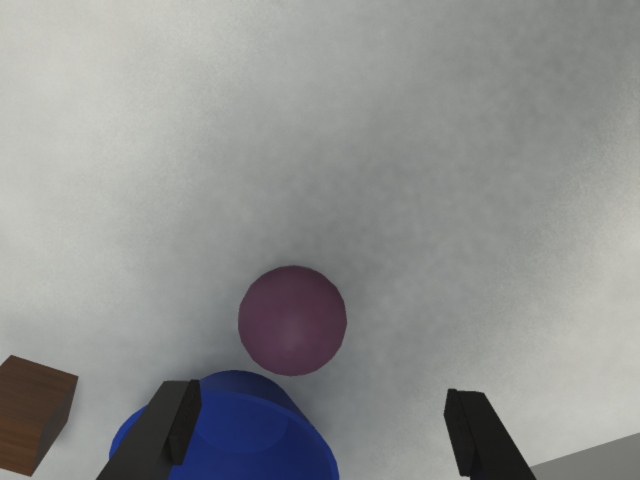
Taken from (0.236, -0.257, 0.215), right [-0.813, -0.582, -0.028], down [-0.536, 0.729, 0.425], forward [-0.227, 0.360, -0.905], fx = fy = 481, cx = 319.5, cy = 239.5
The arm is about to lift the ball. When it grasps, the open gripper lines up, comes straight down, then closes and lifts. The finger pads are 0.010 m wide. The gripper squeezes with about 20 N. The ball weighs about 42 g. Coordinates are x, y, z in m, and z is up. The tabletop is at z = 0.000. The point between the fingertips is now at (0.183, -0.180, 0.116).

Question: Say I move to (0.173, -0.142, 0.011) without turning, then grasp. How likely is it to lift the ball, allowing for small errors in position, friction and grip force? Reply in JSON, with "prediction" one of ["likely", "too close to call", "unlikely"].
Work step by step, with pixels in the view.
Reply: Open fingertips: (234, 299) and (365, 304)
Their height above the table: 0.011 m
Way in: clear.
The fingers overlap it by 0.041 m from their tips.
Width at the pads: 0.051 m
Once gripped, the pads press on it head-on.
Weight: about 42 g
Center of mass: (292, 319), 0.001 m horizontally from the middle of where it's gripped
The pads can hold that.
Answer: {"prediction": "likely"}

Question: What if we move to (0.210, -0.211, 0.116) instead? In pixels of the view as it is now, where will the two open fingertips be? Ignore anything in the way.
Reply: (164, 259) and (445, 268)

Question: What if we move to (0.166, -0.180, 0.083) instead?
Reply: (268, 346) and (462, 352)
